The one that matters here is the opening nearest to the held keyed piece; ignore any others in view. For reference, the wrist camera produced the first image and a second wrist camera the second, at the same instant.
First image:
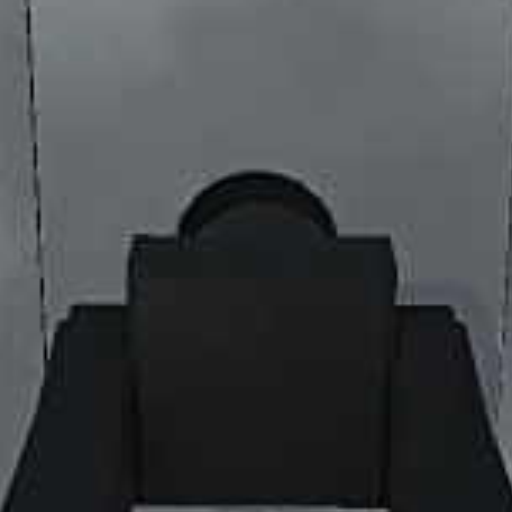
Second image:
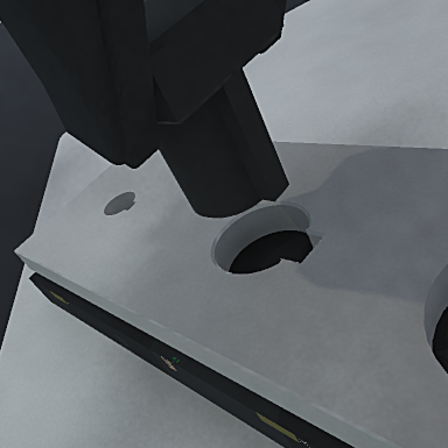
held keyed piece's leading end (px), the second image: [236, 191]
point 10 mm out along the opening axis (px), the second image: [239, 195]
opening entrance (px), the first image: [257, 252]
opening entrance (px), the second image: [259, 235]
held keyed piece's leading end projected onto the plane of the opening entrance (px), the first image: [261, 244]
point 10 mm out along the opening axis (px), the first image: [256, 281]
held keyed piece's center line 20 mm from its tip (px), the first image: [261, 342]
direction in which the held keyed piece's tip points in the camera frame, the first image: [0.01, -0.34, 0.94]
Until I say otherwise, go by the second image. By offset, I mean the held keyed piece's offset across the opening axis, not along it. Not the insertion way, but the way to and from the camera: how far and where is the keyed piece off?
1.1 mm too far from the camera
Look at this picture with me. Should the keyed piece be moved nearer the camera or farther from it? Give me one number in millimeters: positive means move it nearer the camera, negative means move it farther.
+1.1 mm
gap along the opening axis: 10.4 mm
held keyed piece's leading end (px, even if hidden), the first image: [261, 274]
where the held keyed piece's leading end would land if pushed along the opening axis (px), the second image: [257, 232]
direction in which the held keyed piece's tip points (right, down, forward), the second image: [0.42, 0.68, 0.60]
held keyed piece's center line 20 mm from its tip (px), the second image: [188, 93]
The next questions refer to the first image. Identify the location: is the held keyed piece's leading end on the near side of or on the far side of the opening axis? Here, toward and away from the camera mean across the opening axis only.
near side
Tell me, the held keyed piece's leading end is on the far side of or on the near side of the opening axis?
near side
